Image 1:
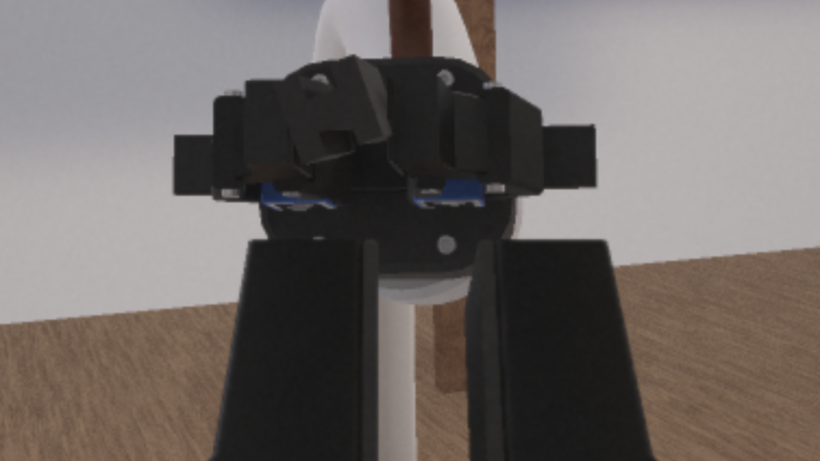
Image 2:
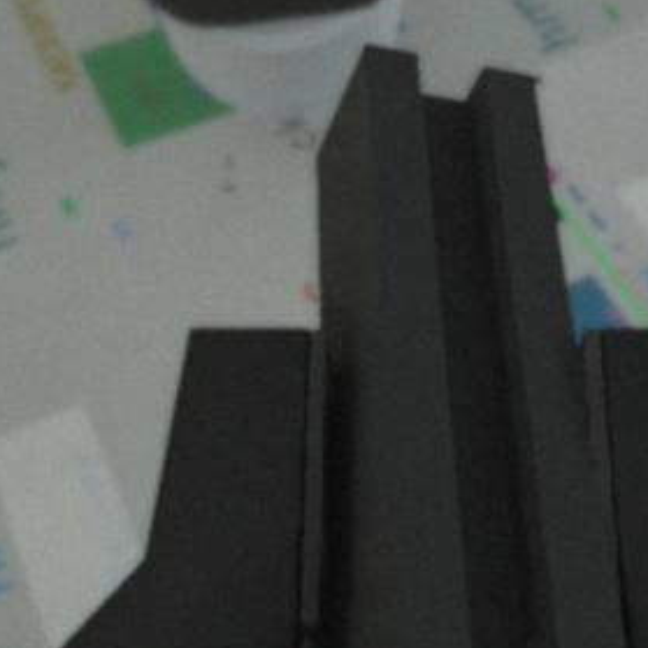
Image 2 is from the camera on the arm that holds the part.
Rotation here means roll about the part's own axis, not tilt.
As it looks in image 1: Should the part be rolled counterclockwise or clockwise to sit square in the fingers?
clockwise
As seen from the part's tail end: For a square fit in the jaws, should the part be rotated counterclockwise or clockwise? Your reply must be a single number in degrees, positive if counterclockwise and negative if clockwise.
18.5
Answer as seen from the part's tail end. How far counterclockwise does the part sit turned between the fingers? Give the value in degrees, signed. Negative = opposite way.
-18.5
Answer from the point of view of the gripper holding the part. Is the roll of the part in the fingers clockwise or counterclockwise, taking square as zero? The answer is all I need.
clockwise
